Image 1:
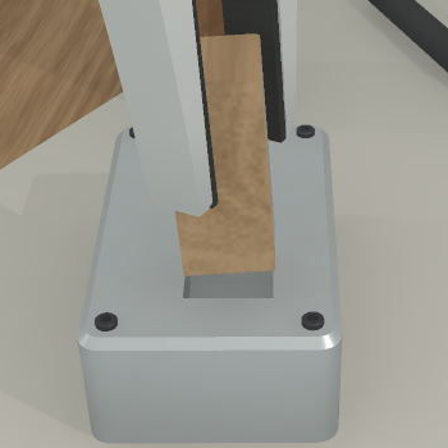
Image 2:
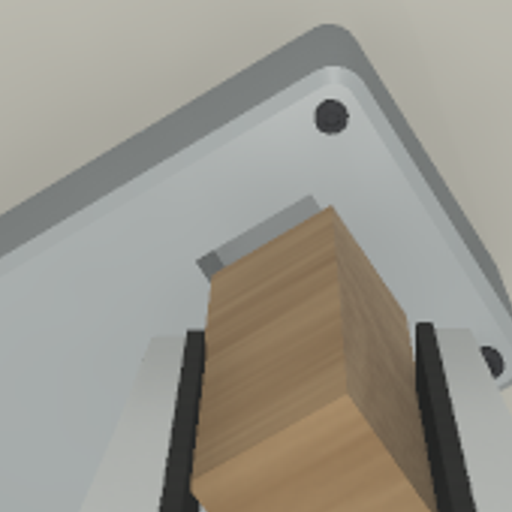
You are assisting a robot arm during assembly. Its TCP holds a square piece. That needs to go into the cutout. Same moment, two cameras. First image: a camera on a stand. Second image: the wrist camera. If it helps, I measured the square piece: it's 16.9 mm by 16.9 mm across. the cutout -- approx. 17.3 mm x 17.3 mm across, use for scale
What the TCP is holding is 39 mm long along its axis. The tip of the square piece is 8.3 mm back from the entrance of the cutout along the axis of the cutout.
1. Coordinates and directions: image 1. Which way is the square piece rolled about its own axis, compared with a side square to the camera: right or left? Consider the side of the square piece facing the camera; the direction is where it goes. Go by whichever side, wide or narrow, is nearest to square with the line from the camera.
left

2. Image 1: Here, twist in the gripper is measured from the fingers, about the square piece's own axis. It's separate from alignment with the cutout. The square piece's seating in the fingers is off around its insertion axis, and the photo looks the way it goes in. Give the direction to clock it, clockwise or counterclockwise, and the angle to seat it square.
clockwise, 31°

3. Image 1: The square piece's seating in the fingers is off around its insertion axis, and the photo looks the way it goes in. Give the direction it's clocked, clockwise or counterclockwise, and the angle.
counterclockwise, 31°

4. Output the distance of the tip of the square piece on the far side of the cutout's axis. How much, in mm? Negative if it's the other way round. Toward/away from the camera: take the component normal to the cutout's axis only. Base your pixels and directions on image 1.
-3

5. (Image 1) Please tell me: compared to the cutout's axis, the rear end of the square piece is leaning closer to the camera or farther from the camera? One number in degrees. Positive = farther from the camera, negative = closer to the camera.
+2

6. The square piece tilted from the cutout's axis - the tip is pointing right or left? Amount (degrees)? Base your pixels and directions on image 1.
3 deg right

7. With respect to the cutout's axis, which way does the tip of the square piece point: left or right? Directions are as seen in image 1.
right

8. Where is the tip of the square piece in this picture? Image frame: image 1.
(230, 246)

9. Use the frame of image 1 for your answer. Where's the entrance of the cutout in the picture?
(229, 270)

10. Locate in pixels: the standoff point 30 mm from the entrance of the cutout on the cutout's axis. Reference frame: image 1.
(224, 138)

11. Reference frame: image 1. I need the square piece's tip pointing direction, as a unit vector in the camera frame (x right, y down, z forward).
[0.06, 0.78, 0.62]

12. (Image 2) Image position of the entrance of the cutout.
(288, 282)

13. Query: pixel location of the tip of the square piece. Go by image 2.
(309, 294)

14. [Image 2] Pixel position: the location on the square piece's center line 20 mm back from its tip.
(312, 389)

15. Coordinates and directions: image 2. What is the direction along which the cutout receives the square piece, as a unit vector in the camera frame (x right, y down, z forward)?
[0.02, -0.17, 0.98]

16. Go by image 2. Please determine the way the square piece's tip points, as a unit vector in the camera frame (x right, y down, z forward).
[0.01, -0.23, 0.97]

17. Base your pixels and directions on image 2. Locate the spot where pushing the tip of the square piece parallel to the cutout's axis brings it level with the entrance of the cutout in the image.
(308, 266)

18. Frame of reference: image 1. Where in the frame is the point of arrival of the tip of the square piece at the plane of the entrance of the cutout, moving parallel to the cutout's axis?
(231, 280)
